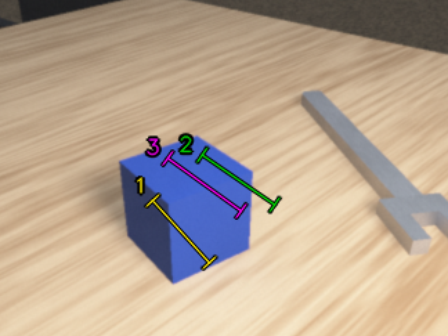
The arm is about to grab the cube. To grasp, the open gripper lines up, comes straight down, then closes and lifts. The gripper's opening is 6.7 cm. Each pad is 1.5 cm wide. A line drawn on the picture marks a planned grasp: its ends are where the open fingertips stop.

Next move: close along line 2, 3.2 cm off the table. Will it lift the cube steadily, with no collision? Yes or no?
No
